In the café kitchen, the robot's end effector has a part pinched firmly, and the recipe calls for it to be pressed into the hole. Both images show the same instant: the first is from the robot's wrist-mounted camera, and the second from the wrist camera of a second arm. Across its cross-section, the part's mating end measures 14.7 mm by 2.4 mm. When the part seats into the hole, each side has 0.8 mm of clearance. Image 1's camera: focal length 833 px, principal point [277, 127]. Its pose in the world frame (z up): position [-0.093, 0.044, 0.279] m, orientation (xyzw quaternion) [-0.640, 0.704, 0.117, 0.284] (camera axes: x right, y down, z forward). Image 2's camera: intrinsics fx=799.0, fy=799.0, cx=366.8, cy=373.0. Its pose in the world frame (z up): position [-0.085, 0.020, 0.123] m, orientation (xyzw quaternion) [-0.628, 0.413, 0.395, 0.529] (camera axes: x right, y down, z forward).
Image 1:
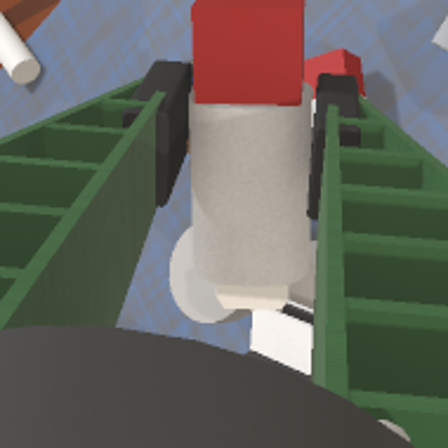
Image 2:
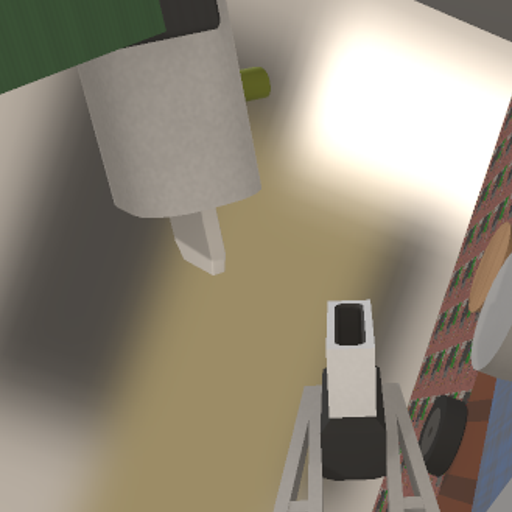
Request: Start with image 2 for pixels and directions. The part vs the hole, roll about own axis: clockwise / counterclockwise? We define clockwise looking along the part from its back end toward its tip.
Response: counterclockwise
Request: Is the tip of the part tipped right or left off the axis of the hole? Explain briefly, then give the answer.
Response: Tip at [203, 265]
20 mm back along its center line: [172, 130]
If it were straight, that would be at [187, 129]
The difference has a component of 15.4 px left
At about 7.24 px/mm, that's 15.4 / 7.24 = 2.1 mm
Its back end leans asin(2.1 / 20) = 6° that way, so its tip points right
So: right
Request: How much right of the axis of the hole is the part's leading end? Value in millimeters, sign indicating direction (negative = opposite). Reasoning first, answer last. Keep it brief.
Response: Tip at [203, 265], hole at [349, 323]
Gap along the axis ≈ 11.3 mm
Pushed straight in, it lands at [211, 333]
Its miss has a component of 138.4 px left
Scale that way ≈ 6.3 px/mm
Offset = 138.4 / 6.3 = 22.0 mm
So: -22.0
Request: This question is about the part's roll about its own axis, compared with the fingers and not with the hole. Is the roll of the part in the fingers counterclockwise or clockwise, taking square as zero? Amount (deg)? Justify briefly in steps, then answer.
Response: Across its tip, its midline runs from [197, 267] to [209, 263]
Square in the fingers, that would run from [197, 267] to [209, 263]
So it's rolled about 0°
So: 0 degrees
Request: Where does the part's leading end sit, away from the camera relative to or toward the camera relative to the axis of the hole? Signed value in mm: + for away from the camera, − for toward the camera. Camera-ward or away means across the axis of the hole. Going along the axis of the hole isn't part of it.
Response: -0.3
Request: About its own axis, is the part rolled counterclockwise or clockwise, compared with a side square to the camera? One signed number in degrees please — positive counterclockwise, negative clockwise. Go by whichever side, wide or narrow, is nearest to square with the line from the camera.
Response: 19
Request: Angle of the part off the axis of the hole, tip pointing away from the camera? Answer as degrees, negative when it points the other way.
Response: -1
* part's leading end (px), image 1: [252, 306]
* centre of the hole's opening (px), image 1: [297, 312]
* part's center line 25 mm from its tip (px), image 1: [251, 196]
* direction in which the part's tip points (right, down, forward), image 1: [0.00, 0.93, 0.36]
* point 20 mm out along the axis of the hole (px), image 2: [345, 200]
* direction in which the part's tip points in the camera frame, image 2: [0.13, 0.89, 0.44]
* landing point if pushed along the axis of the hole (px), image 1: [249, 355]
